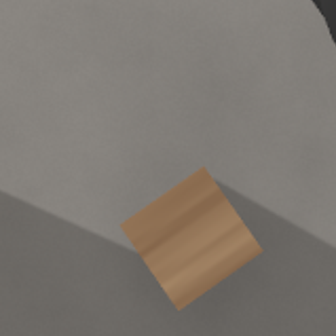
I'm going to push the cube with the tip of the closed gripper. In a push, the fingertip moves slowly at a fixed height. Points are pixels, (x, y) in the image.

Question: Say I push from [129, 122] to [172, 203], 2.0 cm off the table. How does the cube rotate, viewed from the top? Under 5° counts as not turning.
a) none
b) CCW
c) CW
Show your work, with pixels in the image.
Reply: In the image, it goes mostly down.
The center of mass is at [190, 239].
The push's line passes through the center of mass.
Pushing down, through the center of mass, slides it with almost no turn.
Answer: a
